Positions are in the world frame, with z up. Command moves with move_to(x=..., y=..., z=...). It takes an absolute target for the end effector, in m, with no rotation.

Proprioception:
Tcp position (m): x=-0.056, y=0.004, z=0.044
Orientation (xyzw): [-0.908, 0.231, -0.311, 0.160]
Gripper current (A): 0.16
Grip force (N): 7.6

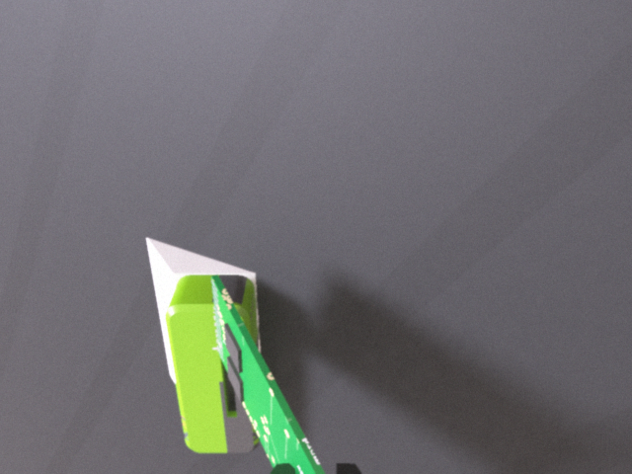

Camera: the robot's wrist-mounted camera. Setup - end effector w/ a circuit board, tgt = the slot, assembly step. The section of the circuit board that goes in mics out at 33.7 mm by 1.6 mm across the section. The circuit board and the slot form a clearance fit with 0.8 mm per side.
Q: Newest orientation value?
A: [-0.908, 0.231, -0.311, 0.160]
